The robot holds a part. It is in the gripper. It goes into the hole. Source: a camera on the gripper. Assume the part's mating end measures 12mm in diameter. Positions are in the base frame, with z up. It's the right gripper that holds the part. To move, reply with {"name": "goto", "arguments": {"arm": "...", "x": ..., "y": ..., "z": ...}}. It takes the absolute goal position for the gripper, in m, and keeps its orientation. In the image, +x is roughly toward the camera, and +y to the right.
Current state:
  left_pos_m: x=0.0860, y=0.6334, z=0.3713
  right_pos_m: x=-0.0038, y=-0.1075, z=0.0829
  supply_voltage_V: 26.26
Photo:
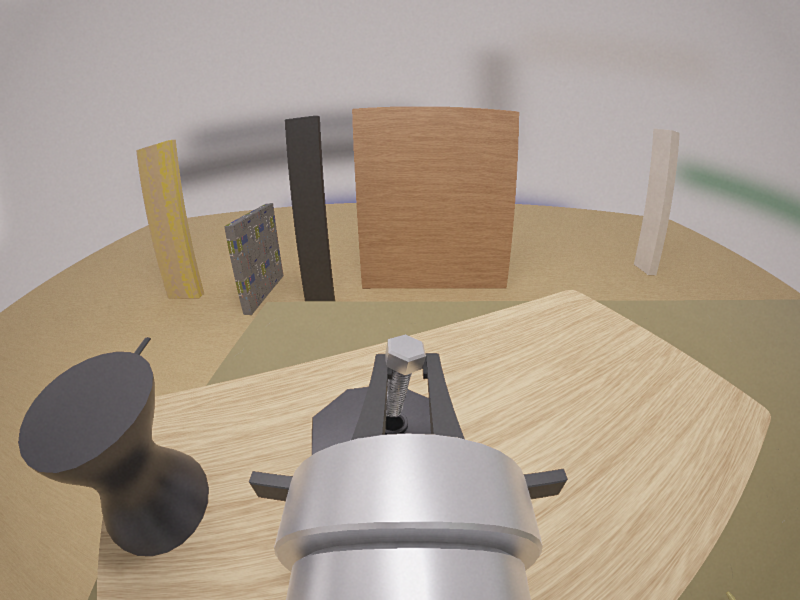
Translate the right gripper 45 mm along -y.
{"name": "goto", "arguments": {"arm": "right", "x": -0.0038, "y": -0.1525, "z": 0.0829}}
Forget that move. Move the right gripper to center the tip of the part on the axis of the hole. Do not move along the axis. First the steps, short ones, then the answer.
Now at x=-0.0038, y=-0.1075, z=0.0829
Move by x=0.0002, y=0.0002, z=0.0000
x: -0.0038 + 0.0002 = -0.0036
y: -0.1075 + 0.0002 = -0.1073
z: 0.0829 + 0.0000 = 0.0829
Answer: {"name": "goto", "arguments": {"arm": "right", "x": -0.0036, "y": -0.1073, "z": 0.0829}}
